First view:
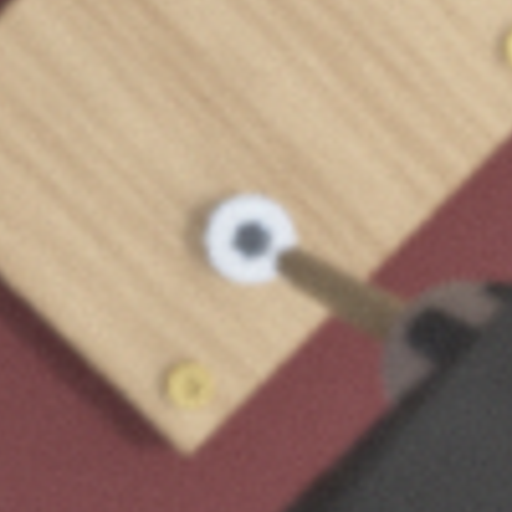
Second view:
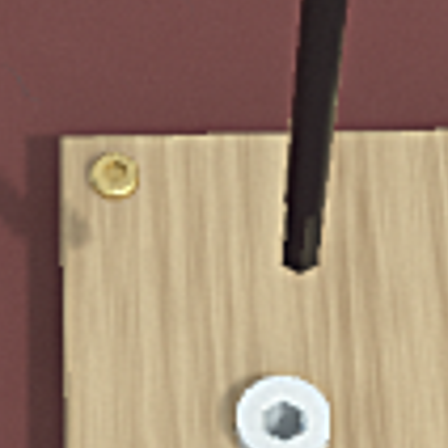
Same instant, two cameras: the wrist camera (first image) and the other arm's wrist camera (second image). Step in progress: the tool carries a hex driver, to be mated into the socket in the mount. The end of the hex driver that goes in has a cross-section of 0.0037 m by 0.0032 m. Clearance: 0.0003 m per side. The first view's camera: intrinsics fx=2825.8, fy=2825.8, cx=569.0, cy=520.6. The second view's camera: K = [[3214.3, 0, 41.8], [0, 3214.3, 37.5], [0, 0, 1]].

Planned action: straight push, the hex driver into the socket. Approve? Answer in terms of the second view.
Yes. It's lined up and straight, so push it straight in.
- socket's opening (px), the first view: [251, 239]
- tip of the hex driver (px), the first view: [290, 263]
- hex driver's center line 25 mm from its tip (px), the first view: [328, 285]
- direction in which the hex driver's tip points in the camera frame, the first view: [-0.22, -0.16, 0.96]
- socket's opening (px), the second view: [283, 418]
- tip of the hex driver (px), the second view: [299, 257]
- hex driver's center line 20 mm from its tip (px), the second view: [311, 137]
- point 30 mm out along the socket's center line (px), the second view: [298, 265]
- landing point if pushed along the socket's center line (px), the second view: [283, 418]
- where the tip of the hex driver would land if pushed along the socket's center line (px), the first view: [250, 239]
